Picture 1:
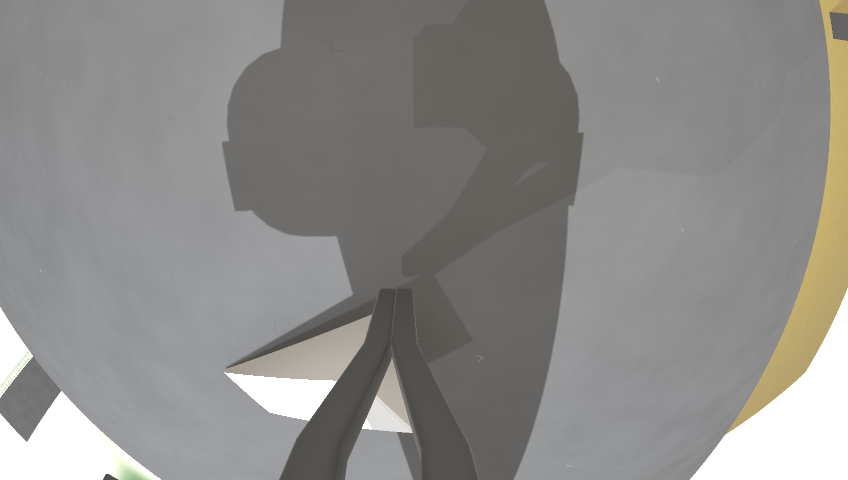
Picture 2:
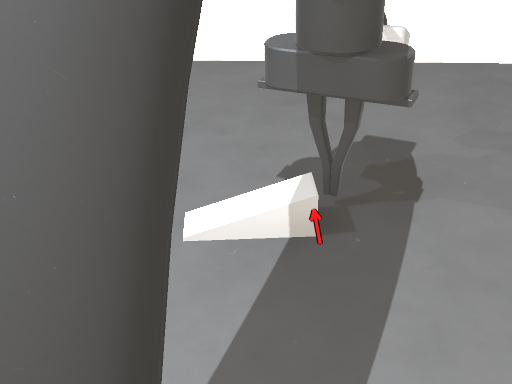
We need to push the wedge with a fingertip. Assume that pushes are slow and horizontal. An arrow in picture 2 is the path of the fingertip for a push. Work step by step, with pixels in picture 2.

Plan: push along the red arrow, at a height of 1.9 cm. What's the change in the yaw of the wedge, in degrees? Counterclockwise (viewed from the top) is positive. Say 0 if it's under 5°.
Center of mass: (267, 211)
Path: (320, 242) to (314, 210)
Looking along the push, its line passes 3.6 cm right of the center of mass.
Pushing on the right turns it counterclockwise.
Answer: 12
